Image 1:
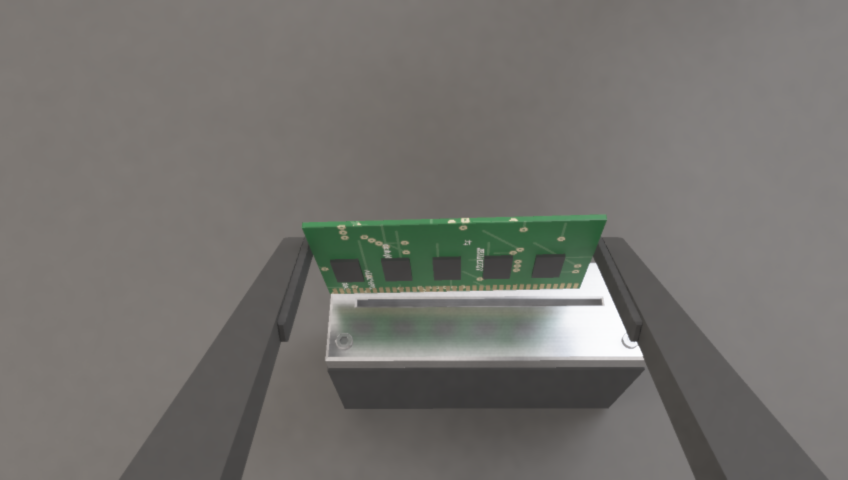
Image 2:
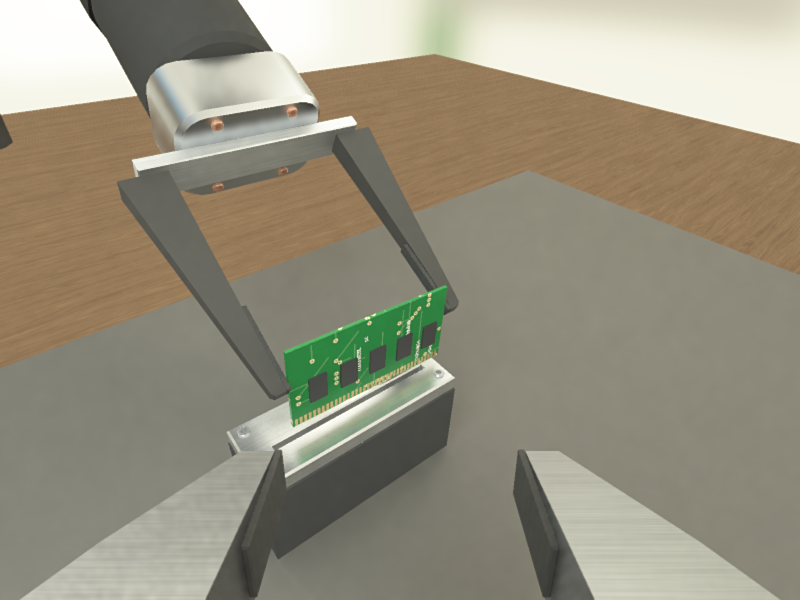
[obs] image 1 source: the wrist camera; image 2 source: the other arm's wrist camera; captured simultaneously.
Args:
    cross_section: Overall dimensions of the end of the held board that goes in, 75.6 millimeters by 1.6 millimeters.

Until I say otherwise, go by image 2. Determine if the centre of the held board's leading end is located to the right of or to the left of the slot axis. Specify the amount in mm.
Right, 7.5 mm
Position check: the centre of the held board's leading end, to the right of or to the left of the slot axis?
Right
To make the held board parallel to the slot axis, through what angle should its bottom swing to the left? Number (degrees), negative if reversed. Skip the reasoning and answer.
-2
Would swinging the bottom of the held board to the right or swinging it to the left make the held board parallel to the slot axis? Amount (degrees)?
Right, 2°
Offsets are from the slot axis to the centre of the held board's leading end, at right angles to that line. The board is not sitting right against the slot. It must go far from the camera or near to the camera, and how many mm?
Near to the camera, by 3.5 mm.
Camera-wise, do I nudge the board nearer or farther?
nearer
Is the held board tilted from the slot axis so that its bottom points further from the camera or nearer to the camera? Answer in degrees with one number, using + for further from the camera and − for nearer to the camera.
-1
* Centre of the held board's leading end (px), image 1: (453, 289)
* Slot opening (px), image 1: (479, 301)
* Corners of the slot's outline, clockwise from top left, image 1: (359, 298), (599, 297), (600, 304), (359, 305)
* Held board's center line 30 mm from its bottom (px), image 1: (453, 239)
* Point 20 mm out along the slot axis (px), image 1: (484, 271)
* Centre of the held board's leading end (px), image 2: (371, 386)
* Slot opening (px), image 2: (354, 403)
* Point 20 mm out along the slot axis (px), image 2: (353, 370)
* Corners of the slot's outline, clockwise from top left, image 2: (273, 444), (418, 365), (422, 368), (276, 448)
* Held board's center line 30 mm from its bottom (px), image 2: (373, 333)
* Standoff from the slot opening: 6.3 mm
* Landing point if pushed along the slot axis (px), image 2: (371, 396)
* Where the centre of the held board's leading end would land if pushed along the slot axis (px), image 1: (453, 298)
